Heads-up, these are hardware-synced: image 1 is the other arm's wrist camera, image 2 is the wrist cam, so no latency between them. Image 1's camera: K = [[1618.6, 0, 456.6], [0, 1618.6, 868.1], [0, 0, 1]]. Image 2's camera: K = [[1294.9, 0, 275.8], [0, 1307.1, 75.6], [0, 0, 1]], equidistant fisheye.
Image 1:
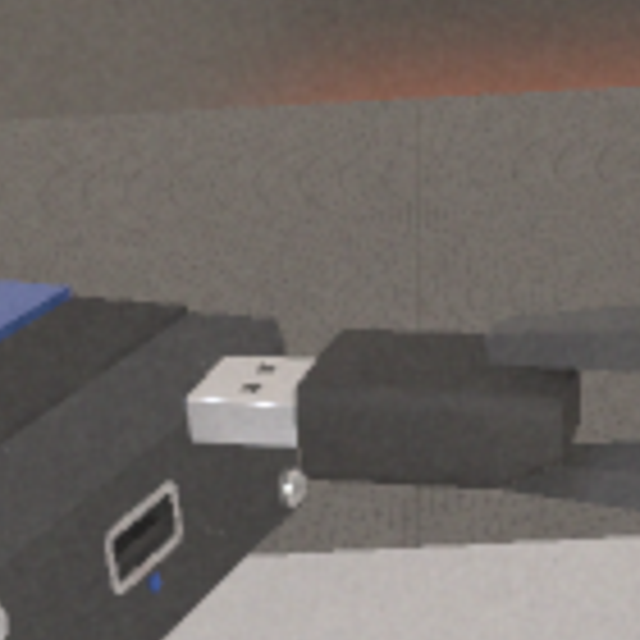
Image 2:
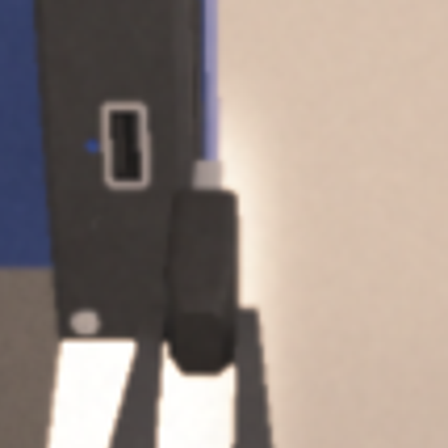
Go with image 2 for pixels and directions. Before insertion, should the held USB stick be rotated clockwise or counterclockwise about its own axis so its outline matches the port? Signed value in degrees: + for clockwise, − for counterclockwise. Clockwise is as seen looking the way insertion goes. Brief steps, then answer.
Across its tip, its midline runs from (196, 192) to (225, 192)
Matched to the port, that would run from (196, 192) to (225, 192)
So it's rolled about 0°
=> 0
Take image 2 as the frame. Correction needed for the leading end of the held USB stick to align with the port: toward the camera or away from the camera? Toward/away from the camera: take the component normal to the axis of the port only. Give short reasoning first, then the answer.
Image 2: tip at (210, 192), port at (125, 145)
Image 1: tip at (207, 397), port at (145, 537)
Let g be the gap along the axis, d the offset away from image 2's camera, and s the offset to the right in image 2
s ≈ 14.6 mm
In image 2 it looks 3.6 mm out along the axis: 0.41 g + 0.91 d - 0.08 s = 3.6
In image 1 it looks 4.8 mm out along the axis: 0.86 g + 0.48 d - 0.15 s = 4.8
Solving: g = 7.0 mm, d = 2.1 mm
=> Toward
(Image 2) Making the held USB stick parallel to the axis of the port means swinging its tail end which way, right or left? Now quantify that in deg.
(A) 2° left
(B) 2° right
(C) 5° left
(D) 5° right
A
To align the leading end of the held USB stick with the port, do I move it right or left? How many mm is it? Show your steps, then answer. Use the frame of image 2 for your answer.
Tip at (210, 192), port at (125, 145)
Gap along the axis ≈ 7.0 mm
Pushed straight in, it lands at (212, 174)
Its miss has a component of 90.5 px right
Scale that way ≈ 6.22 px/mm
Offset = 90.5 / 6.22 = 14.5 mm
=> Left, 14.5 mm
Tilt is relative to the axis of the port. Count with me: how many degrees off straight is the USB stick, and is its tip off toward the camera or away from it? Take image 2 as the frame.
8 degrees, toward the camera.
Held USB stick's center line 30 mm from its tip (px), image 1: (500, 410)
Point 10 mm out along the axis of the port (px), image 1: (230, 548)
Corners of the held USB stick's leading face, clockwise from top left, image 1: (224, 354), (229, 396), (190, 443), (183, 398)
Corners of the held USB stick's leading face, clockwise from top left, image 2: (195, 159), (224, 159), (225, 224), (197, 224)
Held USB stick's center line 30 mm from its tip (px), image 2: (201, 313)
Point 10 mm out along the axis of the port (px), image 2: (118, 171)
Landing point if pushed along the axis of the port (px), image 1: (146, 391)
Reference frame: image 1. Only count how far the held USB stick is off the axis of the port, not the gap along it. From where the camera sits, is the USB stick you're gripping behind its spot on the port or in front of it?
In front
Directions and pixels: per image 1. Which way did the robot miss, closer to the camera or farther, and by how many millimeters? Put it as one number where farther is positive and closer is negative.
-1.8 mm
